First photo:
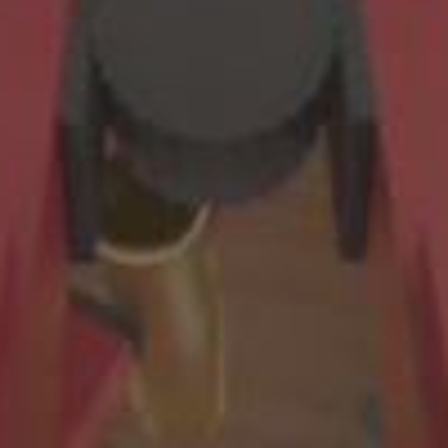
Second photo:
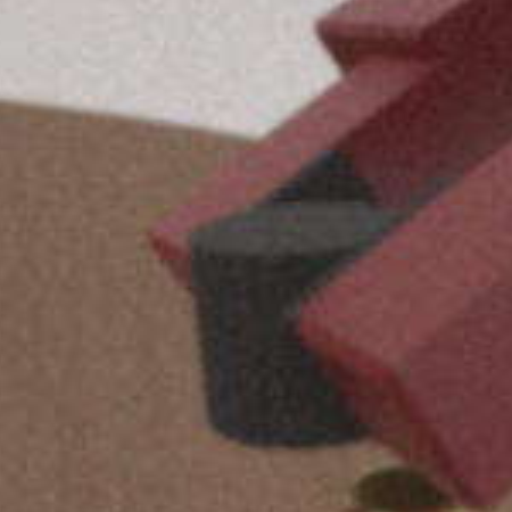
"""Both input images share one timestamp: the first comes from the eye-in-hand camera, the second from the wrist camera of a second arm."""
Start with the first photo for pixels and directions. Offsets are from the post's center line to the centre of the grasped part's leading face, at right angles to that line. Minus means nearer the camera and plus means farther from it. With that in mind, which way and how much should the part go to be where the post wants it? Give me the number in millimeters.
-5.1 mm
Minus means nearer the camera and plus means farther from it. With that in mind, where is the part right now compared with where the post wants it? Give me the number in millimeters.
+5.1 mm
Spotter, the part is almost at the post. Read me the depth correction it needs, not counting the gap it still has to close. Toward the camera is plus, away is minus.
+5.1 mm
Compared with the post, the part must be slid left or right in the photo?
Left
